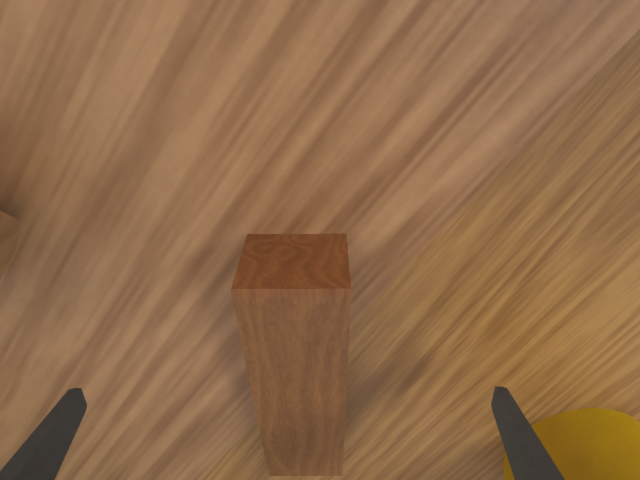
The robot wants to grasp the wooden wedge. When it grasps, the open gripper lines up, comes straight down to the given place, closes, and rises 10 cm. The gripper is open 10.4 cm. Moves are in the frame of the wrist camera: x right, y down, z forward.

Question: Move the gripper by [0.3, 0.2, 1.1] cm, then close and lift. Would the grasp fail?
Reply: No
